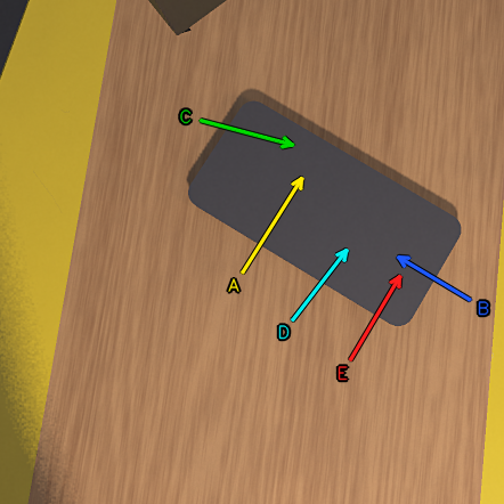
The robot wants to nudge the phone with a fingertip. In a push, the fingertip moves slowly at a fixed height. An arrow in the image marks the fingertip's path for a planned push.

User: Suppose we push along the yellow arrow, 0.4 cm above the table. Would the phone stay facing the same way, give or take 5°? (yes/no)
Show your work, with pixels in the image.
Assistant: The push goes from (242, 272) to (301, 178).
In the image, it goes mostly up.
The center of mass is at (324, 211).
The push's line passes left of the center of mass.
Pushing up, left of the center of mass, turns it clockwise.
Answer: no
